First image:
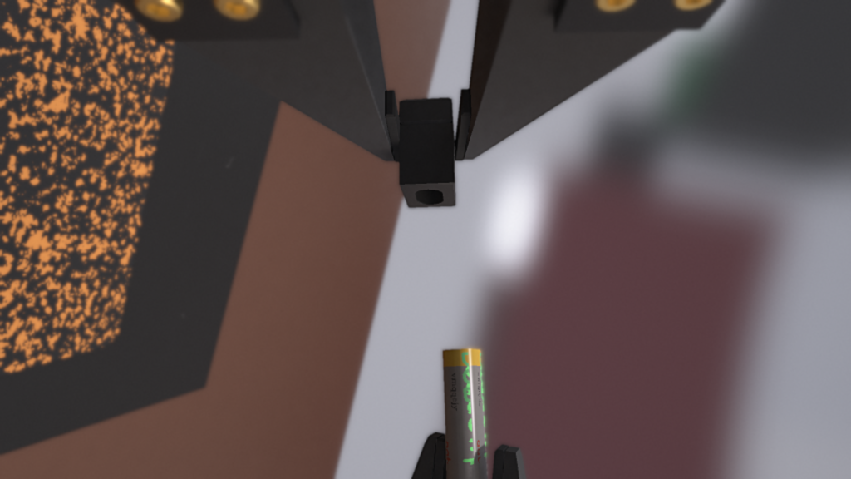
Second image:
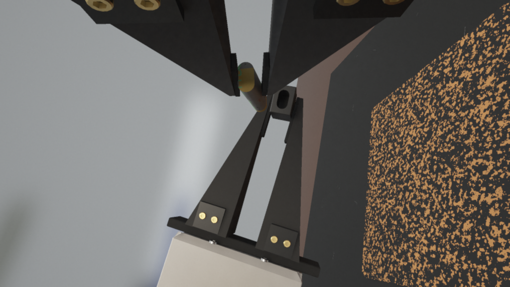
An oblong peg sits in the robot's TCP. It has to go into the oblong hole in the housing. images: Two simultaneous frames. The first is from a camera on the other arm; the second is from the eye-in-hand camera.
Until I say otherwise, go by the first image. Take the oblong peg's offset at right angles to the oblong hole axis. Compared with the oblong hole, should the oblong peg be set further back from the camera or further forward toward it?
Further back
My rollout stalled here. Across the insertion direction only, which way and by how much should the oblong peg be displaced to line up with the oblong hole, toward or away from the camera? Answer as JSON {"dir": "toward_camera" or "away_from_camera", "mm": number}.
{"dir": "away_from_camera", "mm": 12.7}
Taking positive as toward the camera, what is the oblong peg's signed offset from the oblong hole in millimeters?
+12.7 mm
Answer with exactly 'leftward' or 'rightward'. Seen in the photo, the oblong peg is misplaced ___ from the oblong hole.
rightward
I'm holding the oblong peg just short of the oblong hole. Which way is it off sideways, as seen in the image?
Right.
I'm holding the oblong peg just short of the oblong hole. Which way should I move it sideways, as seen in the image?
Left.
